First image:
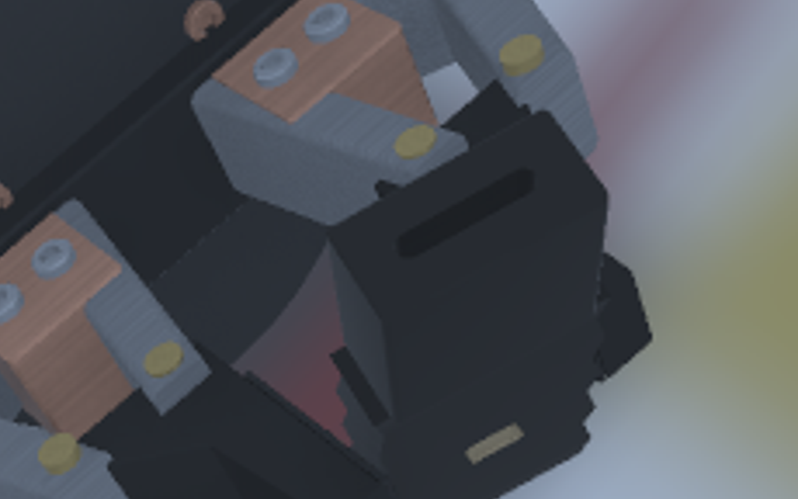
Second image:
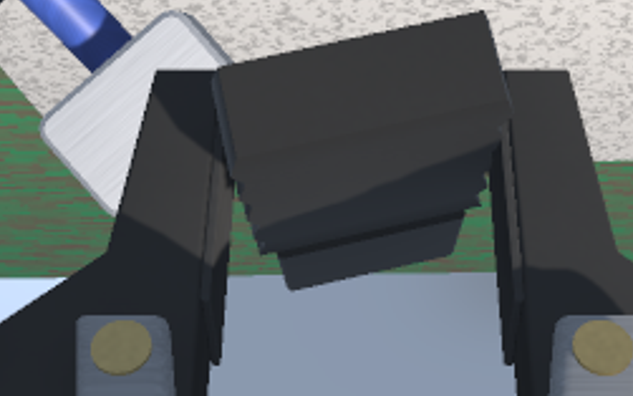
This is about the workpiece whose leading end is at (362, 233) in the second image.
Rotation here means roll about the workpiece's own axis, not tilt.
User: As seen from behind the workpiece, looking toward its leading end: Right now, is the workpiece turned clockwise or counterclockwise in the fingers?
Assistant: counterclockwise
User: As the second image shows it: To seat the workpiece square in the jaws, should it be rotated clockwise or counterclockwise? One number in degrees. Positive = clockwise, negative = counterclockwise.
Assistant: +13
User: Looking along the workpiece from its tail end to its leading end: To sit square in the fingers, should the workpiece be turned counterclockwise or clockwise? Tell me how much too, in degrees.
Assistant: 13 deg clockwise
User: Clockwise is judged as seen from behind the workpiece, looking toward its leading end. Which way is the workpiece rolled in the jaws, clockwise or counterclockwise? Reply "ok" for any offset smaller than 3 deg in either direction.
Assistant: counterclockwise
